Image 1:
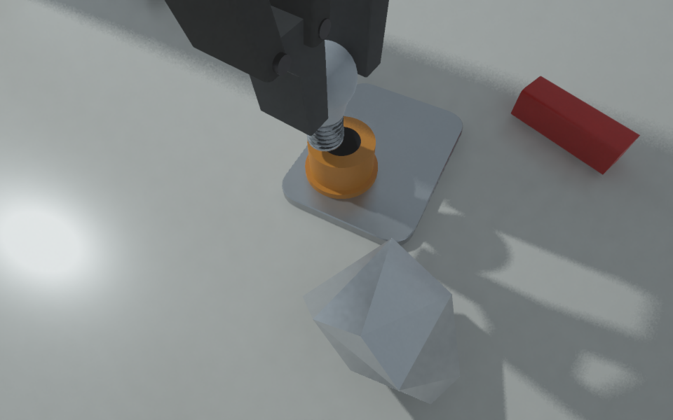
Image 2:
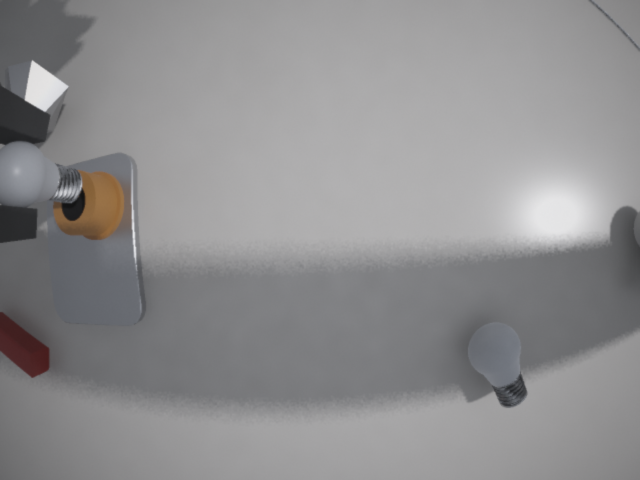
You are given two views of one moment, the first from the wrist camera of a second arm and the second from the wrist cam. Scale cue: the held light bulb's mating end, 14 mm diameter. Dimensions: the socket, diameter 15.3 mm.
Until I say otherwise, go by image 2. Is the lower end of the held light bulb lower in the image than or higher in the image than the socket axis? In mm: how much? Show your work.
Leading end at (71, 185), socket at (73, 202)
Gap along the axis ≈ 5.1 mm
Pushed straight in, it lands at (79, 187)
Its miss has a component of 15.7 px toward the top of the picture
Scale that way ≈ 2.47 px/mm
Offset = 15.7 / 2.47 = 6.4 mm
So: Higher, 6.4 mm
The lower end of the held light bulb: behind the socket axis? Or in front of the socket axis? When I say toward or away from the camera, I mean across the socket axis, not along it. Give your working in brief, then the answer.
Image 2: leading end at (71, 185), socket at (73, 202)
Image 1: leading end at (325, 138), socket at (341, 140)
Let g be the gap along the axis, d the offset away from image 2's camera, and s the offset downward in image 2
s ≈ -6.4 mm
In image 2 it looks 1.8 mm out along the axis: 0.71 g + 0.7 d + 0.02 s = 1.8
In image 1 it looks 1.0 mm out along the axis: 0.66 g - 0.5 d + 0.56 s = 1.0
Solving: g = 5.1 mm, d = -2.4 mm
So: In front
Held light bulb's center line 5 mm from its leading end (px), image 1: (325, 129)
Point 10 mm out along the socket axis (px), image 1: (341, 122)
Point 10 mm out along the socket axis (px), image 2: (56, 200)
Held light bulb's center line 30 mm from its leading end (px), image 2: (15, 174)
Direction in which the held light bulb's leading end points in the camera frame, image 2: [0.00, 0.00, 1.00]
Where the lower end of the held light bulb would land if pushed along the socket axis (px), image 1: (326, 147)
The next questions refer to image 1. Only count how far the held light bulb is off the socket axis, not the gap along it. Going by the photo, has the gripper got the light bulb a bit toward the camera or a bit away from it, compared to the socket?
A bit toward the camera, 3.0 mm.
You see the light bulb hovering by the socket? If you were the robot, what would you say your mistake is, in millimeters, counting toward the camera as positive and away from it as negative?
+3.0 mm
